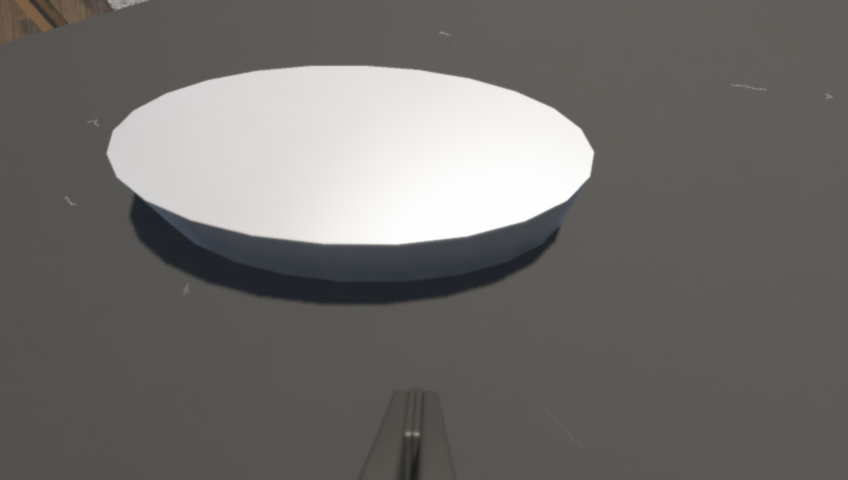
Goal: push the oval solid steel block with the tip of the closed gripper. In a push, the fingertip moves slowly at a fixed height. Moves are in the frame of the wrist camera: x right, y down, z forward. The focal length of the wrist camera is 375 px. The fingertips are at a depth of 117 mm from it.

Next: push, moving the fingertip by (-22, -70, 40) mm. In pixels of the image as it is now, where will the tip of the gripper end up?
(364, 196)

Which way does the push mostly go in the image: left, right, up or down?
up

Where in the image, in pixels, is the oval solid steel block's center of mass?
(353, 168)

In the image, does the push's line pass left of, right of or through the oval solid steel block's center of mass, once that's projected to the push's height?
Through it

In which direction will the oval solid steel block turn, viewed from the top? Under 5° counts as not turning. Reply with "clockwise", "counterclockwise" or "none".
none

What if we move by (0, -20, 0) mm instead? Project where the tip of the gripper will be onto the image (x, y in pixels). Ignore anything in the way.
(415, 345)
